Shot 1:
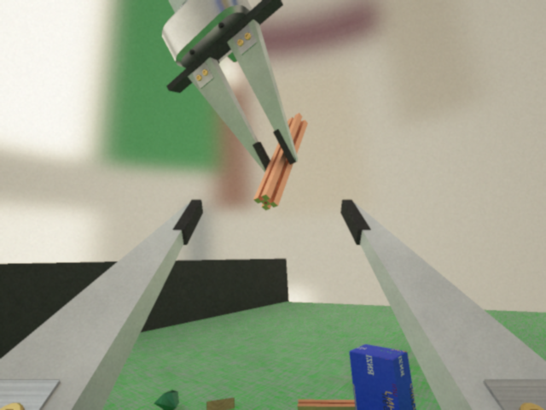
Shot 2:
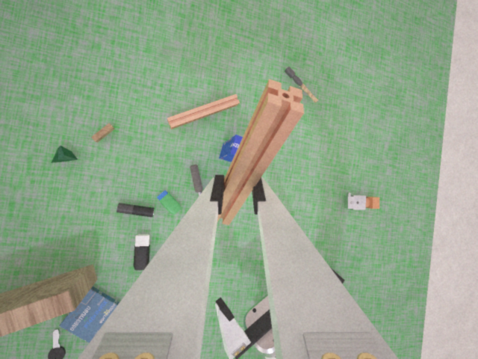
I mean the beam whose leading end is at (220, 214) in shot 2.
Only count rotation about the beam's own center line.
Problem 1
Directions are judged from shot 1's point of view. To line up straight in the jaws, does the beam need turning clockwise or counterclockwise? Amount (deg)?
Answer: 6° clockwise
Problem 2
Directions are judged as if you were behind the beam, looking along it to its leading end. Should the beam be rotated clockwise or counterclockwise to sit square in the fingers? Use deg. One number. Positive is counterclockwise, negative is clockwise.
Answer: 6
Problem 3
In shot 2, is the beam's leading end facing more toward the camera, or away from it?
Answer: away
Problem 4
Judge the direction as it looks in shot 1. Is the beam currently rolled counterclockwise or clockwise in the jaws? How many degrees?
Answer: 6° counterclockwise
